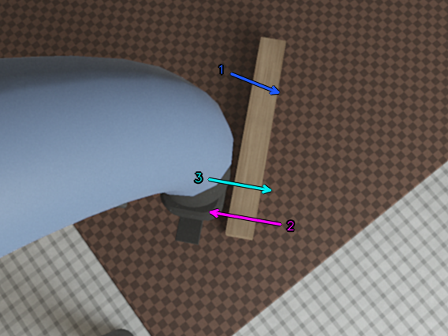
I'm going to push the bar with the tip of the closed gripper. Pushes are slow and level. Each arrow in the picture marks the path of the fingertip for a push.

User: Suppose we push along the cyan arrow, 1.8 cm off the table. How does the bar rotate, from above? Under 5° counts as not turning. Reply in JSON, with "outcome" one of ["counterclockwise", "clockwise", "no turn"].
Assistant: {"outcome": "counterclockwise"}
